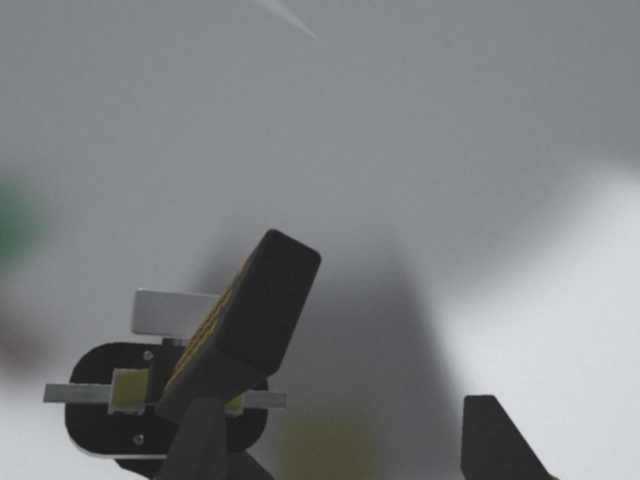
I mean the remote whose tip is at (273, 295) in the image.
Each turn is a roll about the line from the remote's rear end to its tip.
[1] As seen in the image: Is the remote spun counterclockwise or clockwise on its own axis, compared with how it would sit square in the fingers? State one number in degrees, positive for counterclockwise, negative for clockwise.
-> -21.9
